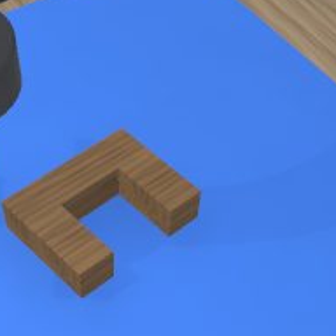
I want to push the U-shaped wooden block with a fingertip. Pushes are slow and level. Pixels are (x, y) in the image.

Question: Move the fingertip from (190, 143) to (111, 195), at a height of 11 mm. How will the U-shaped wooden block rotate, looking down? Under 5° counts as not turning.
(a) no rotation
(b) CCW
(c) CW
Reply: a

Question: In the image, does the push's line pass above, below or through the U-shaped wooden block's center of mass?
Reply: Through it

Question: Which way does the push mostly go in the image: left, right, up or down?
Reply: left
